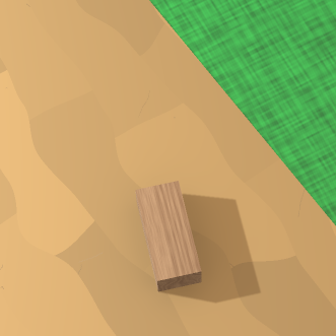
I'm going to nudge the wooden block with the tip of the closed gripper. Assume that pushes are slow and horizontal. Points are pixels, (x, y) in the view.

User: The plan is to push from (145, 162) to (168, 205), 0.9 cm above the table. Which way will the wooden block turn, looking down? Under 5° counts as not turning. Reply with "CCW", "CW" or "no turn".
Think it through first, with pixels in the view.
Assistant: In the view, it goes mostly down.
The center of mass is at (168, 236).
The push's line passes right of the center of mass.
Pushing down, right of the center of mass, turns it clockwise.
Answer: CW
